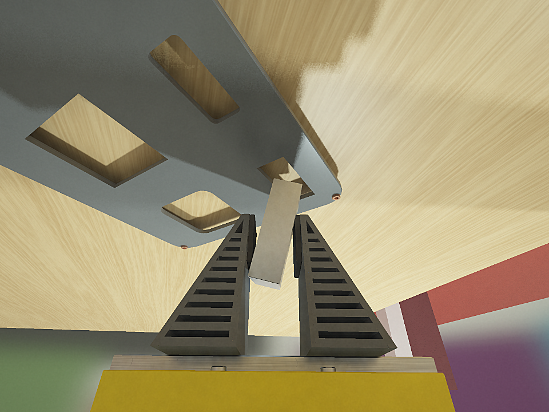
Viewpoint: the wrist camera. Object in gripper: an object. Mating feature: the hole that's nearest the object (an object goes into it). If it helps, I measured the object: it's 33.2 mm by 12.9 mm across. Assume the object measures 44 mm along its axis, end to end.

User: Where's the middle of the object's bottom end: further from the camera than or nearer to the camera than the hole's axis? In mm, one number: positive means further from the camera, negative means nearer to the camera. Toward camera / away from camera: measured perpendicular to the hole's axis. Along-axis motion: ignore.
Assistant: -1.0
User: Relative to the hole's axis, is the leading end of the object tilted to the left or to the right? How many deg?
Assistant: Right, 15°
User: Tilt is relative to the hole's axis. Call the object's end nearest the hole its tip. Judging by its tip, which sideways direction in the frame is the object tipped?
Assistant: Right
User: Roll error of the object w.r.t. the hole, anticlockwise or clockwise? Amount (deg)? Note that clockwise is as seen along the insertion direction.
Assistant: Clockwise, 32°
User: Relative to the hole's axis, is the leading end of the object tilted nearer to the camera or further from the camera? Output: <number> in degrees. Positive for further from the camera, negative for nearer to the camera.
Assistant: -12
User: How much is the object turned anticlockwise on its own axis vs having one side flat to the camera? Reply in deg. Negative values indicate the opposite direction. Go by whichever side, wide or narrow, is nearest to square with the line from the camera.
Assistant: 4
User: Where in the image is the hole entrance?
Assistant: [287, 182]
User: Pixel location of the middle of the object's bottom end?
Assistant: [287, 195]
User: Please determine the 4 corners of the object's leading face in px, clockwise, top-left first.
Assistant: [274, 177], [302, 183], [298, 209], [275, 204]
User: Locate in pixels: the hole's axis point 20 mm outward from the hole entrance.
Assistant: [289, 215]
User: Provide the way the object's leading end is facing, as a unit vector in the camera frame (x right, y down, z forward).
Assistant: [0.23, -0.91, 0.33]
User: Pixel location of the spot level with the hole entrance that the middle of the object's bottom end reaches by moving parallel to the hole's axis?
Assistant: [286, 181]
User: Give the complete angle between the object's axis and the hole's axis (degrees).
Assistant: 20°
